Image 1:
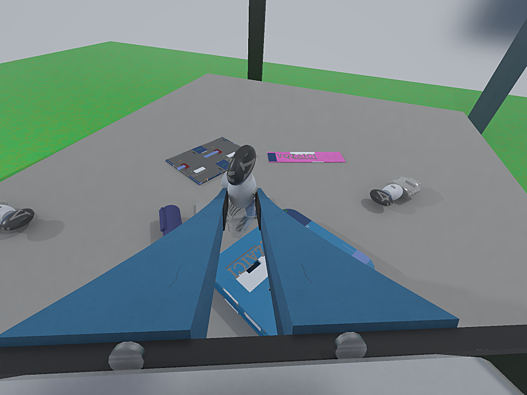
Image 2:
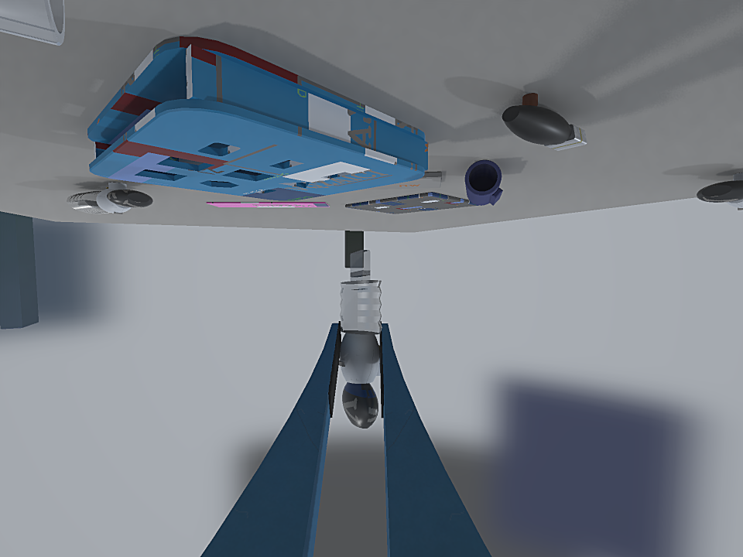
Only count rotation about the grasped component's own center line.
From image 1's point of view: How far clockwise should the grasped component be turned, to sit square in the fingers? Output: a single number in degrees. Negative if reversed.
-27
